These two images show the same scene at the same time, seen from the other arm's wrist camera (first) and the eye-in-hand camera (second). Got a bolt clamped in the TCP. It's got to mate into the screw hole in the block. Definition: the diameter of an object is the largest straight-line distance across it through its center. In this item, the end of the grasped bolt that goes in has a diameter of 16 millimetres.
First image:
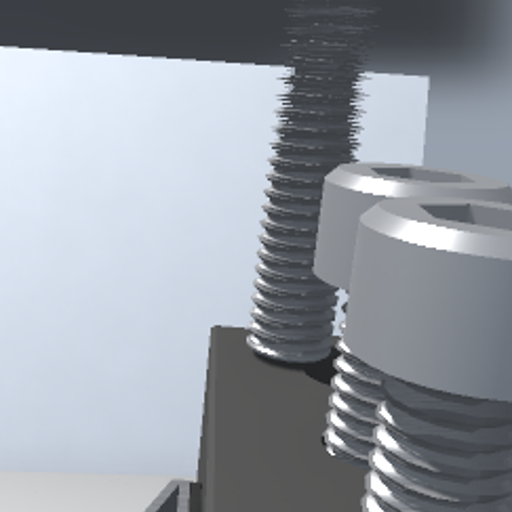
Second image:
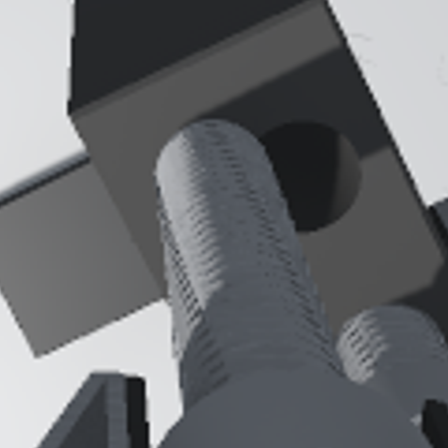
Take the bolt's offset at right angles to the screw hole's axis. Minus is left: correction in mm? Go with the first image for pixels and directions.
11.2 mm
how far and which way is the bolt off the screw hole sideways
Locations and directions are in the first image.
11.2 mm left
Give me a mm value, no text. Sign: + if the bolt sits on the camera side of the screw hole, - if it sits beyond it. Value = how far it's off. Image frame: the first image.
-4.8
